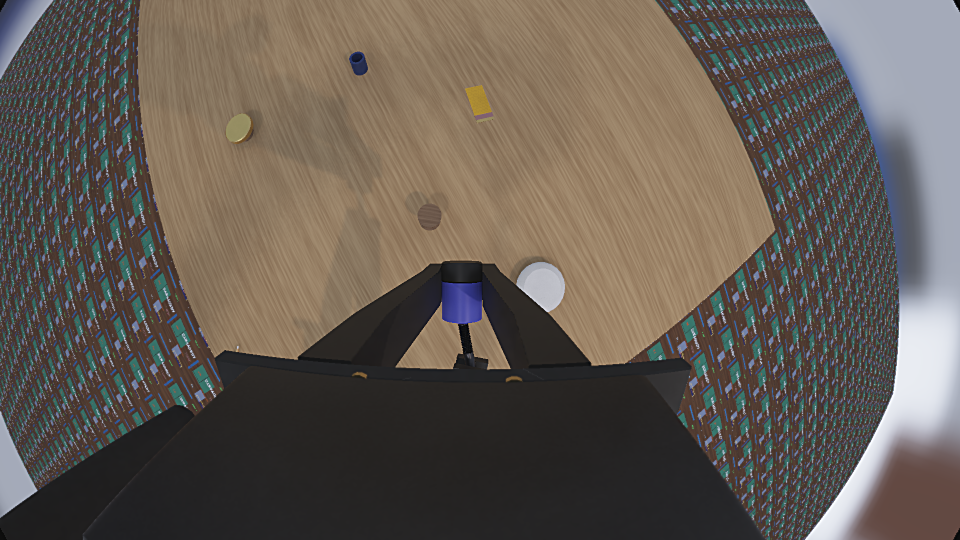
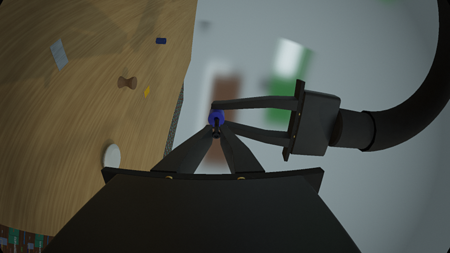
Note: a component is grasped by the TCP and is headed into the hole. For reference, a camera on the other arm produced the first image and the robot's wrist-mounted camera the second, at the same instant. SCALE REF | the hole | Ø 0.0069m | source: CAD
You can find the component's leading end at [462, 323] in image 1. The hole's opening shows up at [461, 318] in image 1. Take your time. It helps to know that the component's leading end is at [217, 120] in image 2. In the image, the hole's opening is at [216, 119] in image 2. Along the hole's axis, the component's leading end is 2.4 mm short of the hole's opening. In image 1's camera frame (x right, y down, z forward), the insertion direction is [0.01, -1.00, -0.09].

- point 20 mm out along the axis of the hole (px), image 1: [462, 352]
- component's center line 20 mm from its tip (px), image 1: [469, 357]
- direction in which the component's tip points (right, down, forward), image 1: [-0.16, -0.98, -0.08]
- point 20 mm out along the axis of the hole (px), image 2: [215, 125]
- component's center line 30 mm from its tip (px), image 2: [216, 134]
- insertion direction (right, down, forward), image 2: [-0.01, -0.41, 0.91]
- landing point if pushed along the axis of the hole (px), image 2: [217, 120]
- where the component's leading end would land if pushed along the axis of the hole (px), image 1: [462, 319]
